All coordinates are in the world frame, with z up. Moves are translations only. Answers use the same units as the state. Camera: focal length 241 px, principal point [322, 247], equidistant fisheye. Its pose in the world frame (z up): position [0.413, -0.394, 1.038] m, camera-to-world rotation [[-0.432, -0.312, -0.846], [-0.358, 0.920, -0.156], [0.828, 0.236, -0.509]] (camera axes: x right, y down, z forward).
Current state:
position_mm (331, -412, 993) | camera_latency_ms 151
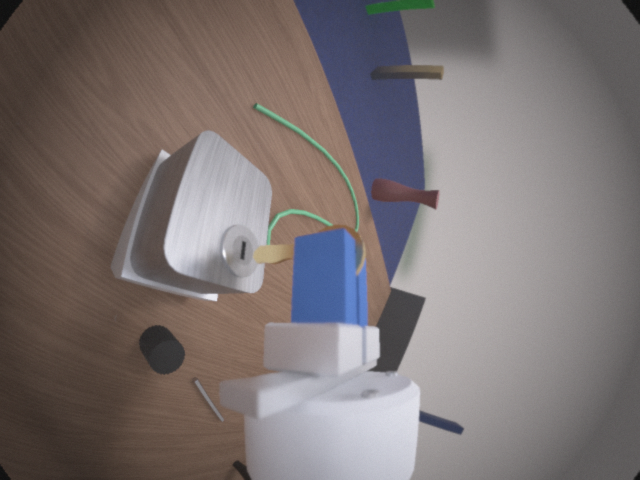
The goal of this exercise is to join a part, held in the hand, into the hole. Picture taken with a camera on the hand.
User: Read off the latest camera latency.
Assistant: 151 ms
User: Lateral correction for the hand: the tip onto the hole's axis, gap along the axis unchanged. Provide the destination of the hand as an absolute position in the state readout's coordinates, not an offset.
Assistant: (331, -415, 992)
